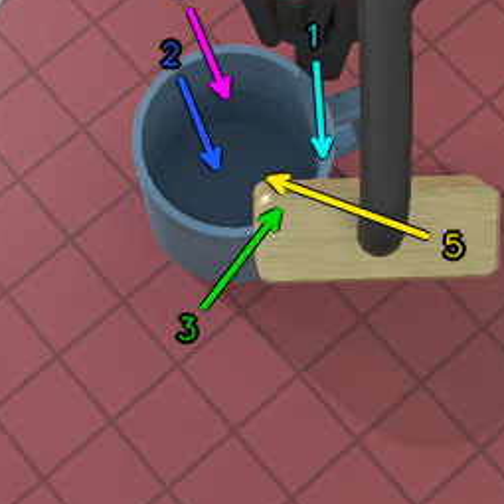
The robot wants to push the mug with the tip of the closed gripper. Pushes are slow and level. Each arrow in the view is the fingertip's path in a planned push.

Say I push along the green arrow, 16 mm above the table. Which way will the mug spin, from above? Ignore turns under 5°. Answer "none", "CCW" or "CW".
CCW
